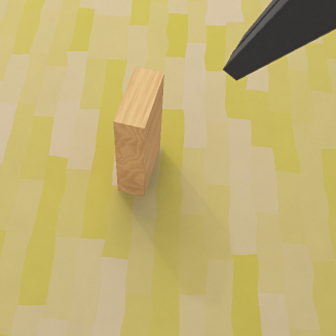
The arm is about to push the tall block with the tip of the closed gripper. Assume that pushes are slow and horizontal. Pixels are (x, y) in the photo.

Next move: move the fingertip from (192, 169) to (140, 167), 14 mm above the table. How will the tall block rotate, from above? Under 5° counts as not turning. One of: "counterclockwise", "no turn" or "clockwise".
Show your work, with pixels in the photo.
In the photo, it goes mostly left.
The center of mass is at (139, 135). Projected to the push's height, it's at (139, 154).
The push's line passes below the center of mass.
Pushing left, below the center of mass, turns it clockwise.
Answer: clockwise
